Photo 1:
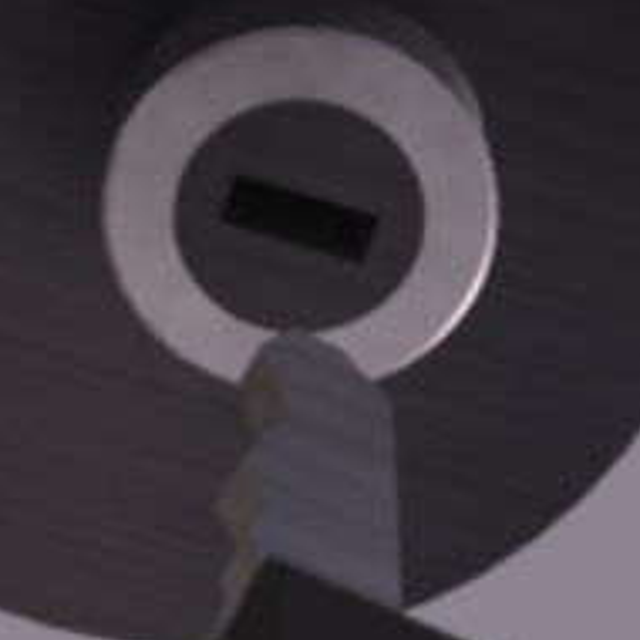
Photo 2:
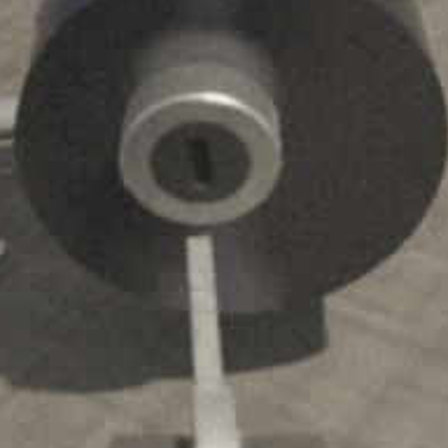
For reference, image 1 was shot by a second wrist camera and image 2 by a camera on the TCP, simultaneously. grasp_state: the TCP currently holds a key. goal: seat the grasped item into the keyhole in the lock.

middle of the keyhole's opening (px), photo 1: (299, 218)
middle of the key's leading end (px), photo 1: (304, 358)
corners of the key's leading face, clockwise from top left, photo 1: (294, 327), (339, 347), (314, 389), (270, 369)
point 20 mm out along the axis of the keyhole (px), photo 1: (302, 379)
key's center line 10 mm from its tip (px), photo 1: (302, 468)
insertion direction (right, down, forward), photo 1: [0.02, -0.37, 0.93]
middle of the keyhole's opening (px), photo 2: (200, 163)
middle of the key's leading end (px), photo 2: (198, 247)
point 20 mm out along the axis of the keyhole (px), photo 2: (198, 260)
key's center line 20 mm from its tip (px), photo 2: (206, 364)
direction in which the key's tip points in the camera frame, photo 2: [-0.06, -0.58, 0.81]
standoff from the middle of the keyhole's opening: 18 mm
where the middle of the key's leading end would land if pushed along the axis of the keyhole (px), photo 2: (200, 162)
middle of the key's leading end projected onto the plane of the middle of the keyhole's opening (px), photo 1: (301, 219)

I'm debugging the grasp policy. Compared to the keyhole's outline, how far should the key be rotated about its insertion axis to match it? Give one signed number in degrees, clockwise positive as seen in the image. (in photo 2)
-8.3°

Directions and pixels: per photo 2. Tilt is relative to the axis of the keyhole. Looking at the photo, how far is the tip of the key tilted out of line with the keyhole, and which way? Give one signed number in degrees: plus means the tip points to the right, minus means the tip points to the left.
-3.4°

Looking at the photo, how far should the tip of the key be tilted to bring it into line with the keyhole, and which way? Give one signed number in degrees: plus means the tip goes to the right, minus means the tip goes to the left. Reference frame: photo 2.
3.4°

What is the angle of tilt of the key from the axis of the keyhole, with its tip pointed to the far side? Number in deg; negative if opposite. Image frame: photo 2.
0.5

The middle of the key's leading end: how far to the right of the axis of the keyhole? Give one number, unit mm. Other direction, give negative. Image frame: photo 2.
0

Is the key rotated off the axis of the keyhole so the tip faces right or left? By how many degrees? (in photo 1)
1.2 degrees right

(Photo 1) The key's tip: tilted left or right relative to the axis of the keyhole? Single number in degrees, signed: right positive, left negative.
1.2
